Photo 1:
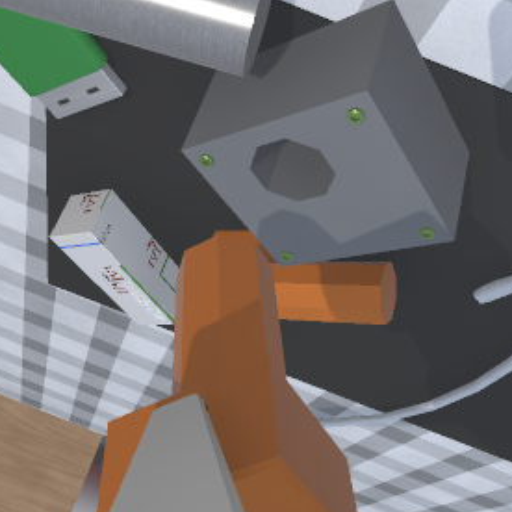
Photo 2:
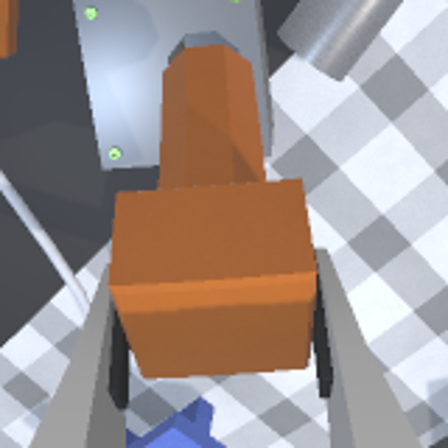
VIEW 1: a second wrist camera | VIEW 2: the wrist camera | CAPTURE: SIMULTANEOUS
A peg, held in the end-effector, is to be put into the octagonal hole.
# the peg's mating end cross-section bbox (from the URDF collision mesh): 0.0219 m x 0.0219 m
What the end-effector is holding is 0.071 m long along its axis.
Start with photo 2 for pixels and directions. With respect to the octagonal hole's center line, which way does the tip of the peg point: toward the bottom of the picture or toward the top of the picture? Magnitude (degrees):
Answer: 24° up

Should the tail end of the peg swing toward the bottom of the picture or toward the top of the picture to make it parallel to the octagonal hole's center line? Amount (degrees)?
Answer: 24° up

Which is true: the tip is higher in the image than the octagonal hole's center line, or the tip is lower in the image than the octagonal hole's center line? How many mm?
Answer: 5.7 mm higher

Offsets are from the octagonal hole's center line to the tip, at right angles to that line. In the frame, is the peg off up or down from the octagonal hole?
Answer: up

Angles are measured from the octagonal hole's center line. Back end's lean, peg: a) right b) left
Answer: a

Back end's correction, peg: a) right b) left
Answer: b

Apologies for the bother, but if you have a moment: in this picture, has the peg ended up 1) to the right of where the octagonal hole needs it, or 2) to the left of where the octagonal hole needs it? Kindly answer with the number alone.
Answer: 1

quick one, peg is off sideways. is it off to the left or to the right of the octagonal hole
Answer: to the right
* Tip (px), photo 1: [224, 273]
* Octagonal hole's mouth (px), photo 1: [291, 171]
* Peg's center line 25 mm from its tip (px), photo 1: [227, 346]
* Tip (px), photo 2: [208, 81]
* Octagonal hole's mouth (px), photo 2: [205, 68]
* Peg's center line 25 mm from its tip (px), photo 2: [212, 152]
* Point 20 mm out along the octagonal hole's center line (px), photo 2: [196, 84]
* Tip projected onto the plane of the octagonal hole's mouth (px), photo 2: [223, 50]
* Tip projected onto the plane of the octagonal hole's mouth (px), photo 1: [265, 159]
